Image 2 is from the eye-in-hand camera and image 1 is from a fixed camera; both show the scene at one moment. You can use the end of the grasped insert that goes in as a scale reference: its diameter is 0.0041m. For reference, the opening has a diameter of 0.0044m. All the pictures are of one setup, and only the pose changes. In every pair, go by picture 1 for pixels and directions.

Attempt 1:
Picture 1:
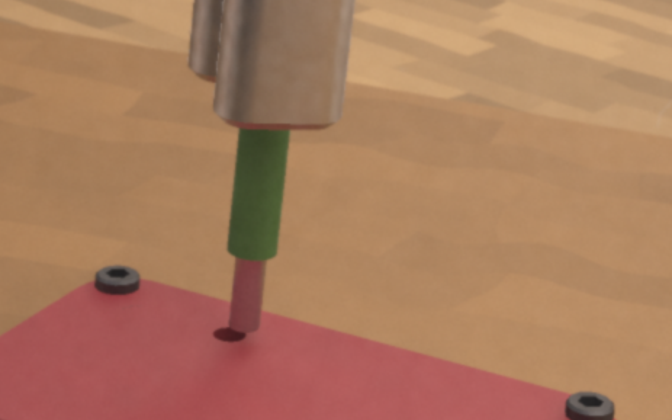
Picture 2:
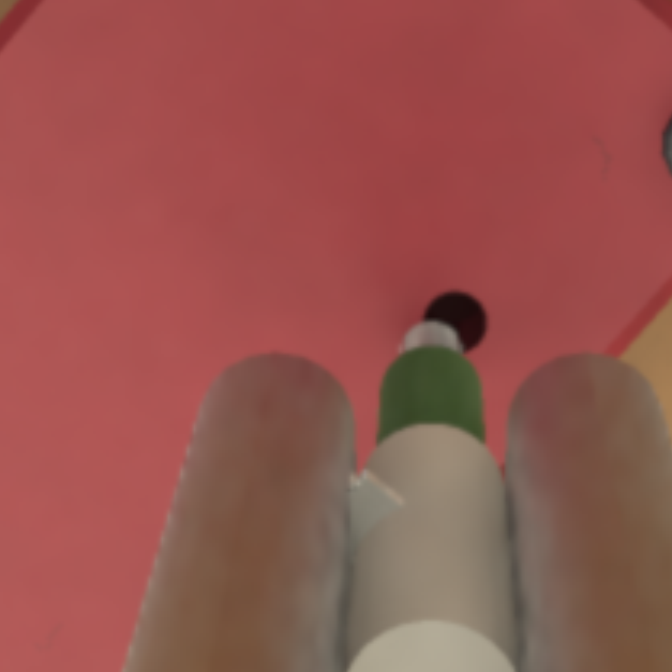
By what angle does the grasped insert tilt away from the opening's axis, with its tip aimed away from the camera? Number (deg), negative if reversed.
-0.8
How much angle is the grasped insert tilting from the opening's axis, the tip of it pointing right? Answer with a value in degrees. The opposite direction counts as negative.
-2.3
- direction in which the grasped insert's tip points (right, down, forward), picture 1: [-0.12, 0.96, 0.26]

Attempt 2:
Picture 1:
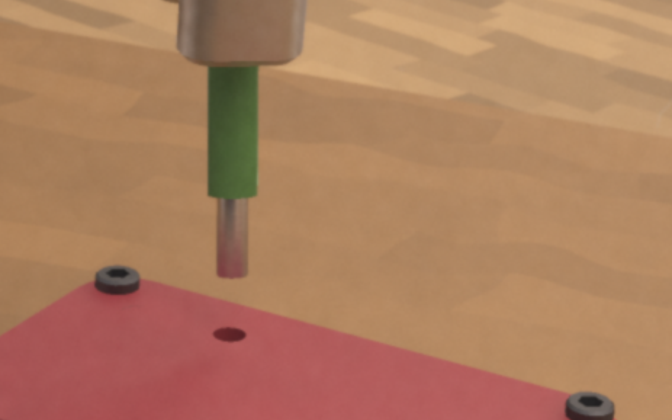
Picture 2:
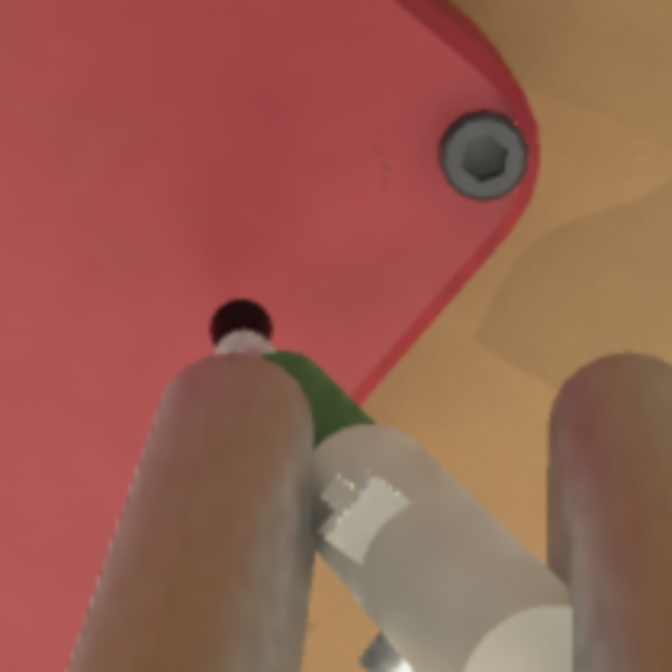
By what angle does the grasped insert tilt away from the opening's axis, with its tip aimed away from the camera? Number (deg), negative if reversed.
-12.5
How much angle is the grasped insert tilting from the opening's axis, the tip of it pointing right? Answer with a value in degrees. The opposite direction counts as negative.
+3.0
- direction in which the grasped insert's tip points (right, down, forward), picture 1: [-0.01, 1.00, 0.07]

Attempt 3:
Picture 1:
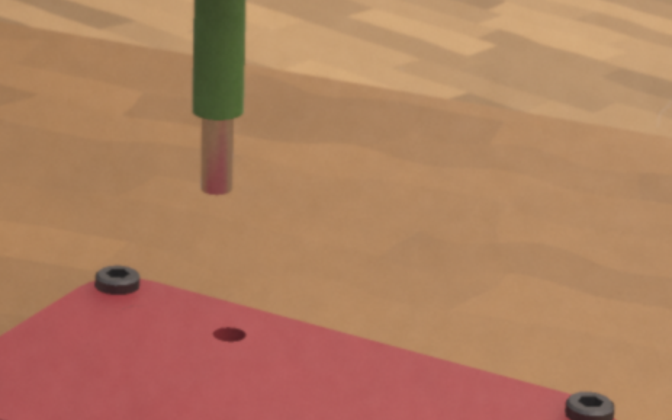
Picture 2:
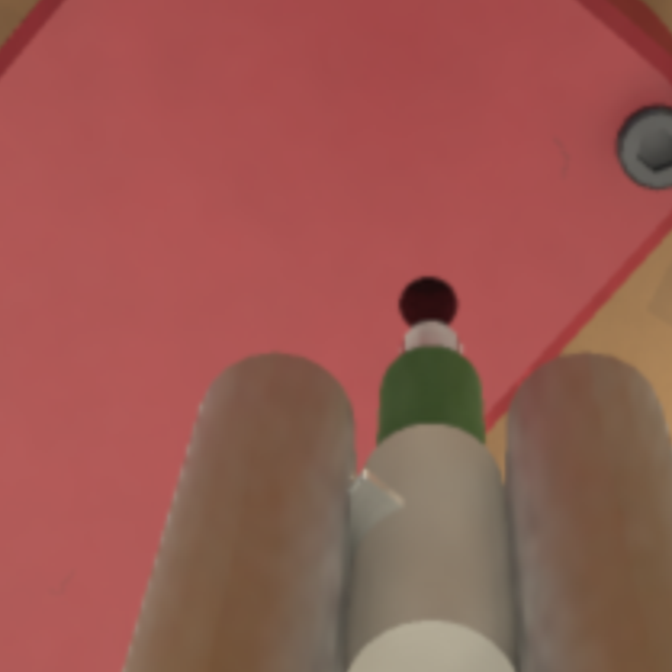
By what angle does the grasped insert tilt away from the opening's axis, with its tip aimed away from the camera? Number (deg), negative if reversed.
+0.5
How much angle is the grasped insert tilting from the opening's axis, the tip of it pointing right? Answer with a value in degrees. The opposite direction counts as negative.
+2.0
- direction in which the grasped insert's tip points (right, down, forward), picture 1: [-0.05, 0.96, 0.28]

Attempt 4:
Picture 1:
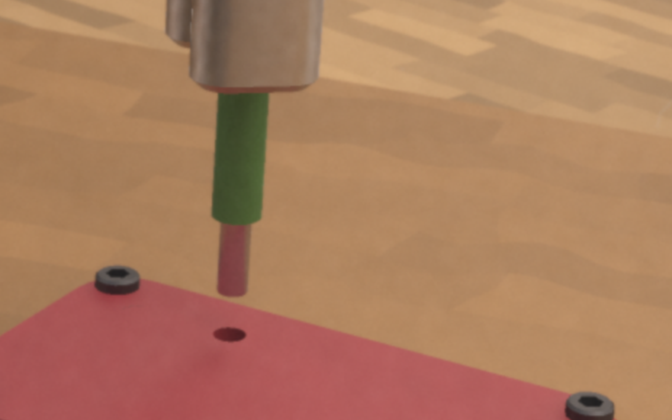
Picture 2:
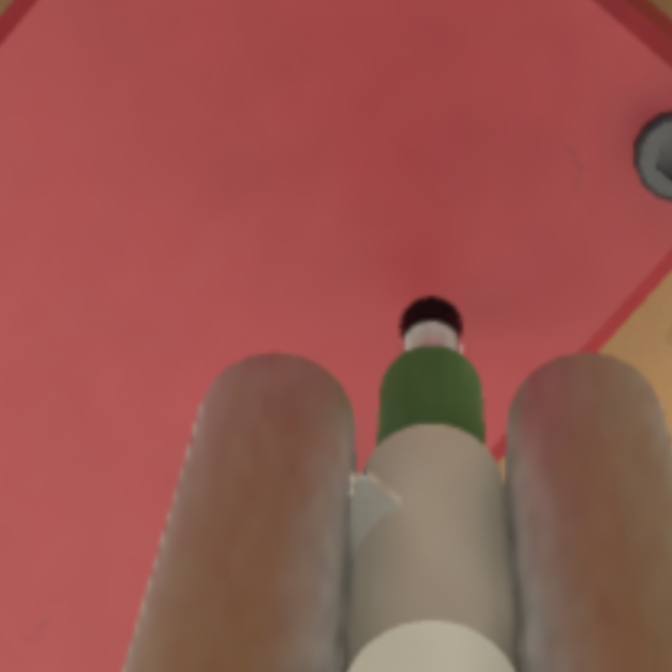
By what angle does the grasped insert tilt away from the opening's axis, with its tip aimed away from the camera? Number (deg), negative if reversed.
0.0
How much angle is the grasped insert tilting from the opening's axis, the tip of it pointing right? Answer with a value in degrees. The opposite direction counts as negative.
0.0
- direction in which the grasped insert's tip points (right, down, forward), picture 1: [-0.08, 0.96, 0.27]
